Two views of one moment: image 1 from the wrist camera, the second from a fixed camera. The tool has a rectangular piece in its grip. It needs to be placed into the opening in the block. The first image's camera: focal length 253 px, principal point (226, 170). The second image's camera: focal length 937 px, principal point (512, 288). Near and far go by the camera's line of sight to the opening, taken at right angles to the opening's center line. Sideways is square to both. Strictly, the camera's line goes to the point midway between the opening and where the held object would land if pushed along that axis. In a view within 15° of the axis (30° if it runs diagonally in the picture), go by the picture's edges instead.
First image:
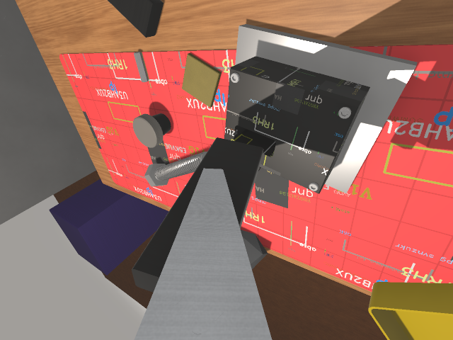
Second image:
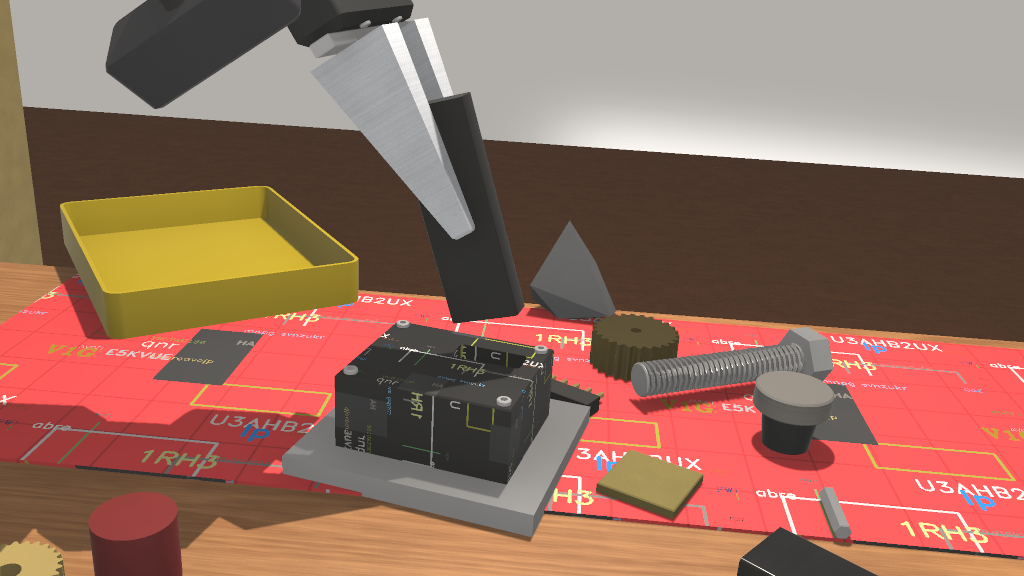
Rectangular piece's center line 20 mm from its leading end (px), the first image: (230, 166)
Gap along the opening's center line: 24.2 mm
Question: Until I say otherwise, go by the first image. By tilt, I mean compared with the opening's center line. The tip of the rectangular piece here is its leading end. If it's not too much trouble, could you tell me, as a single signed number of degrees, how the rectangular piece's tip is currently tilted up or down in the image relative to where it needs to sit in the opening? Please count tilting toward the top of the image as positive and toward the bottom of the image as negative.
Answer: +13°
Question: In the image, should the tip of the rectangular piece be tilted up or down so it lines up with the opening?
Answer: down
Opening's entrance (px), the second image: (489, 356)
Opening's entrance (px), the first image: (253, 141)
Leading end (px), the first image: (238, 150)
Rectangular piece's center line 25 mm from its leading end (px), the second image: (475, 265)
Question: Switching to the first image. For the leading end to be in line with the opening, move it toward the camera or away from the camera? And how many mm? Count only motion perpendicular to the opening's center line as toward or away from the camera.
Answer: 3.8 mm away
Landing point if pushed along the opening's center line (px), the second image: (486, 359)
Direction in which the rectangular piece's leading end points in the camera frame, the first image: [0.28, -0.58, 0.77]
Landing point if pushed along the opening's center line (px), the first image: (254, 136)
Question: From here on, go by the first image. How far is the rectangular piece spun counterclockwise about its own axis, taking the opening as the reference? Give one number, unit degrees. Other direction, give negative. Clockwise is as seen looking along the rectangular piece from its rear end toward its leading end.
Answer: 1
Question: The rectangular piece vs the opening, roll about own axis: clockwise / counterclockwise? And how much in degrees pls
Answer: 1 deg counterclockwise
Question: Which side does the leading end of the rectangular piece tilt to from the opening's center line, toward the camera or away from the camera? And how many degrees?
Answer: 11 deg away
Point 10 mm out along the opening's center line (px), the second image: (490, 337)
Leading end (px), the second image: (488, 314)
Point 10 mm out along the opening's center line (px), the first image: (247, 146)
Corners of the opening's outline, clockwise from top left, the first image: (235, 124), (276, 141), (272, 157), (233, 141)
